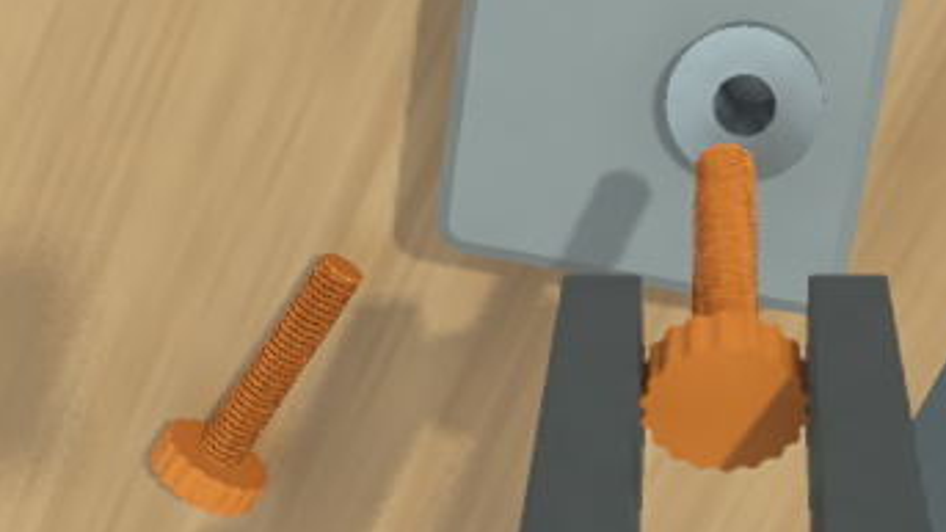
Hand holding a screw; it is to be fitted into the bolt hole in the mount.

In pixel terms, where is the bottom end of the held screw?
(725, 167)
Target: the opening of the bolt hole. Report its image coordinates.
(744, 105)
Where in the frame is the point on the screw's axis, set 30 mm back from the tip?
(725, 369)
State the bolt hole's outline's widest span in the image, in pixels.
63 px
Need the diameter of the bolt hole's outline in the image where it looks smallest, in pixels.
62 px
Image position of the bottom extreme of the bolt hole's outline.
(744, 136)
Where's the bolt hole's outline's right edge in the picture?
(776, 105)
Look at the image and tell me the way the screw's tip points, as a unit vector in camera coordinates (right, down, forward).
[0.00, -0.66, 0.75]
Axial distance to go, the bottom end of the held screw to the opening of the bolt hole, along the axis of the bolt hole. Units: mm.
Hard to tell from nearly end-on: roughly 13 to 37 mm. A side view would help.
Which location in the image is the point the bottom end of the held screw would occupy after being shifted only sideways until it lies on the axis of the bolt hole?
(730, 151)
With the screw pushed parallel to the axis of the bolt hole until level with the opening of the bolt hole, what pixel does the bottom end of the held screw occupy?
(739, 119)
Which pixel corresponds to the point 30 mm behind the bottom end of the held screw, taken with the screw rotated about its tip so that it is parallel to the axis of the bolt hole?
(702, 240)
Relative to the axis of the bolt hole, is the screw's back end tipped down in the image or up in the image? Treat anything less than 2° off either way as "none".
Down
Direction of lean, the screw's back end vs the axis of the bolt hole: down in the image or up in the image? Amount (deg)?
Down, 24°
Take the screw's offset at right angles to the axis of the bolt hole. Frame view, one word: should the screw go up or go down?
up
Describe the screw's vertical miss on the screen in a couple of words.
Too far down
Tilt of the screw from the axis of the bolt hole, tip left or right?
Left
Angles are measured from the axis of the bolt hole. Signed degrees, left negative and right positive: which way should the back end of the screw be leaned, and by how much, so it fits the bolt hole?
-3°
